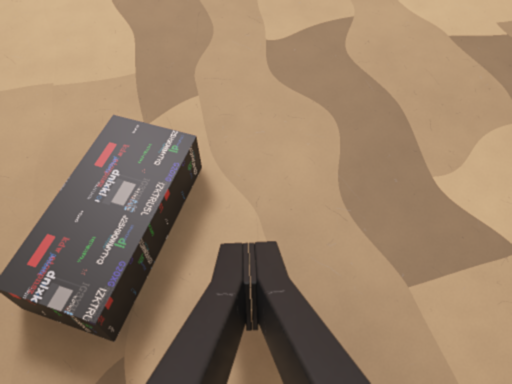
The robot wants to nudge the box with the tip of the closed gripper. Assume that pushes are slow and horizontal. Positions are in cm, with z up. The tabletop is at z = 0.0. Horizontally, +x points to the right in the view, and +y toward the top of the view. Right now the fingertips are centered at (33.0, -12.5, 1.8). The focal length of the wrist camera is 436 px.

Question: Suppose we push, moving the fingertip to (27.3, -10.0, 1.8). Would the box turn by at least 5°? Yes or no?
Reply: No

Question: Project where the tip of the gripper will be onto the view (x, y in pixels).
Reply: (119, 212)

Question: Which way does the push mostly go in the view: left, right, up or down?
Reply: left

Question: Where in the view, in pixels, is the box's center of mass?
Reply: (113, 217)

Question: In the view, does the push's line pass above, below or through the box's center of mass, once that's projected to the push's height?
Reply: Through it

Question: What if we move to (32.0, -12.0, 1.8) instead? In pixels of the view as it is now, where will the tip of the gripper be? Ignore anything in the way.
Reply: (225, 253)
